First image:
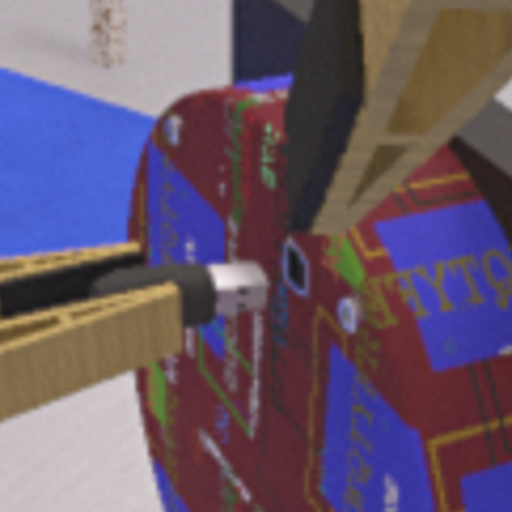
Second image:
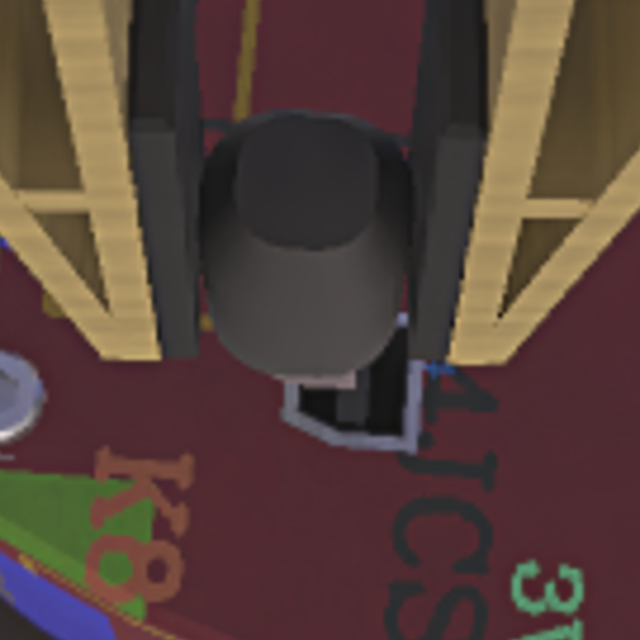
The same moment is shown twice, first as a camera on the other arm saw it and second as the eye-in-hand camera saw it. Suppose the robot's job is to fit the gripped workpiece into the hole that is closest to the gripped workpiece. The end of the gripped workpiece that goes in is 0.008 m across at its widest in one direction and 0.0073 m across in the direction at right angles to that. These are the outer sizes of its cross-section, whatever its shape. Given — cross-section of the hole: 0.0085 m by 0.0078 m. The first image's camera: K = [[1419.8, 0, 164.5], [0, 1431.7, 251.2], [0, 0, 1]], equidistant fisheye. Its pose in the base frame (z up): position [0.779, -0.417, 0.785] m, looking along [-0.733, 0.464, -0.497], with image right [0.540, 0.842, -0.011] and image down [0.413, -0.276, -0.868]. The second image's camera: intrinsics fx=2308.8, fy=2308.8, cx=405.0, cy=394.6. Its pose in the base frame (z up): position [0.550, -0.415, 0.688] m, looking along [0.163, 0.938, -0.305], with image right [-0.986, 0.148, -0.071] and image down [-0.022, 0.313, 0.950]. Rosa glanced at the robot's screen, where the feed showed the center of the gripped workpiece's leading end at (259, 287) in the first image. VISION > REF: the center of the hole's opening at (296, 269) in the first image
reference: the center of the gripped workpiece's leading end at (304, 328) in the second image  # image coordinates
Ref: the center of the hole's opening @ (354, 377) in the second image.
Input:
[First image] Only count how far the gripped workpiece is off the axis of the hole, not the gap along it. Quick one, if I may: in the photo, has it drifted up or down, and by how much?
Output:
Down, 1.9 mm
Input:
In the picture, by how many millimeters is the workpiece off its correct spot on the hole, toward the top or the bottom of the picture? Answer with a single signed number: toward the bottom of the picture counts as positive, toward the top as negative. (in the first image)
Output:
+1.9 mm
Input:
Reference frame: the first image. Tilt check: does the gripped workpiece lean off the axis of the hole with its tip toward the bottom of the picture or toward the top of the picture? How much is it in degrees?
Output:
Down, 6°
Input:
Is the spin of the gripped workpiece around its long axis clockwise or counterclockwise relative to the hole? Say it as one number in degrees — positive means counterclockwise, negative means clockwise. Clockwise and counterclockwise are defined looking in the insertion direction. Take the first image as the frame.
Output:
1
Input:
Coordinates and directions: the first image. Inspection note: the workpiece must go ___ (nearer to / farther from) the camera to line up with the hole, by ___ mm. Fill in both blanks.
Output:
Farther from, 3.0 mm
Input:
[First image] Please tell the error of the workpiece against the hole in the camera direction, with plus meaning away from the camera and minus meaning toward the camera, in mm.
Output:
-3.0 mm
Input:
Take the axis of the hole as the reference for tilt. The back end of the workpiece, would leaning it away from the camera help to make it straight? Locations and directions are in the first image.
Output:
Yes
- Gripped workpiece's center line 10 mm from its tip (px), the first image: (214, 292)
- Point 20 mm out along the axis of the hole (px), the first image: (207, 288)
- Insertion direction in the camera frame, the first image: [0.93, -0.19, 0.31]
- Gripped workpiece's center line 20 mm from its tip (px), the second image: (305, 254)
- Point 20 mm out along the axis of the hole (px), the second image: (361, 280)
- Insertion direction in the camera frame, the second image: [-0.04, 0.30, 0.95]
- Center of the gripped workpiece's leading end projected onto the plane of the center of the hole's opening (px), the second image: (304, 374)
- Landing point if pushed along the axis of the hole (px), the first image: (304, 277)
